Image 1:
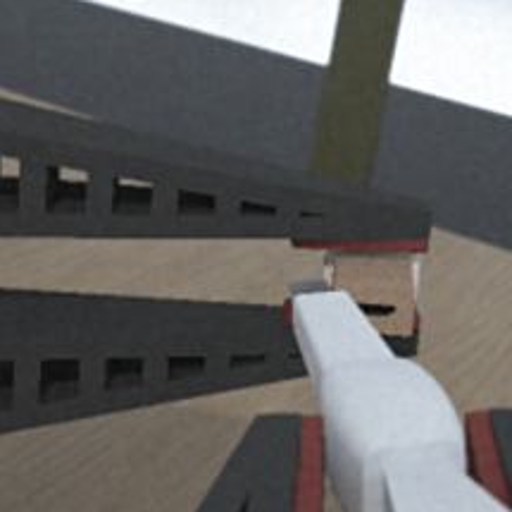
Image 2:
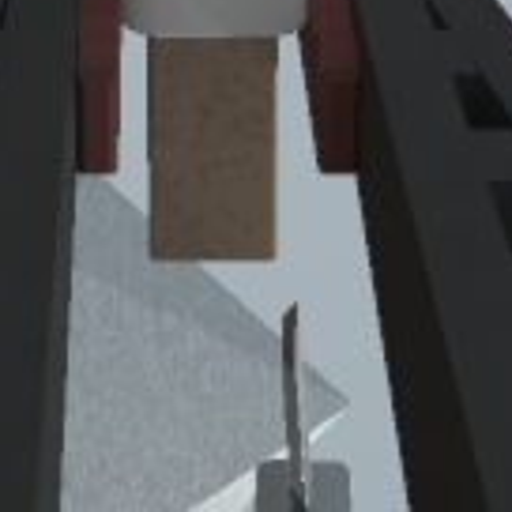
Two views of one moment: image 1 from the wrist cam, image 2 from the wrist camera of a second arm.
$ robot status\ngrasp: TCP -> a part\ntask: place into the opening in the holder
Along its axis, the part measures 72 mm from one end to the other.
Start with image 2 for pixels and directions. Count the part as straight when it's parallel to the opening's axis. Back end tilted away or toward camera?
away
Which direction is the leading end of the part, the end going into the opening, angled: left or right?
left
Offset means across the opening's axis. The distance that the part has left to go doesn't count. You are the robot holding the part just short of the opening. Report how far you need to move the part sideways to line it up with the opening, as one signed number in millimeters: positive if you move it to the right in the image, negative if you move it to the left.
-4.5 mm
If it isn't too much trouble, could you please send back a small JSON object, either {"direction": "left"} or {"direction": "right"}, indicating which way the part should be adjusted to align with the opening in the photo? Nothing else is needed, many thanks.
{"direction": "left"}
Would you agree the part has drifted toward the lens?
Yes
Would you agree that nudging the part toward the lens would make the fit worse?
Yes
